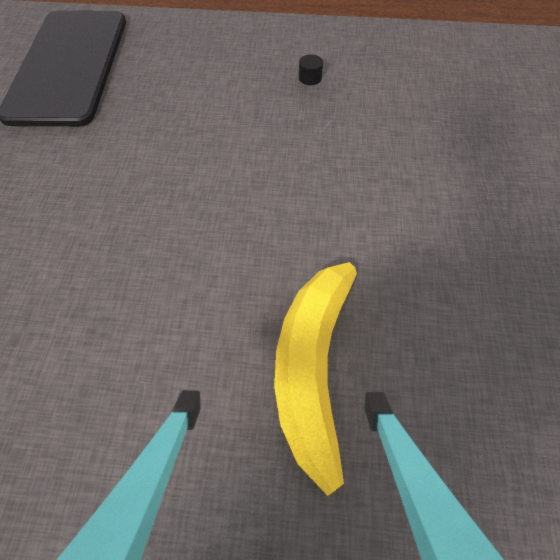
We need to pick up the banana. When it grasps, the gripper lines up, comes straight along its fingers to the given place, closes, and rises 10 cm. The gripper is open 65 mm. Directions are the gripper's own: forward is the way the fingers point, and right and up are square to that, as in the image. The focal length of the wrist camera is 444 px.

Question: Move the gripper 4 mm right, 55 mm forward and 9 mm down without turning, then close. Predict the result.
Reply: It's held firmly, and lifts cleanly.

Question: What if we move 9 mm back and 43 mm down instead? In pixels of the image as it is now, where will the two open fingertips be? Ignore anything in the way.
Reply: [200, 508] and [363, 510]

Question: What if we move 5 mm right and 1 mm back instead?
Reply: [214, 401] and [378, 402]

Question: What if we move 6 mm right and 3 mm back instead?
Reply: [213, 403] and [381, 405]
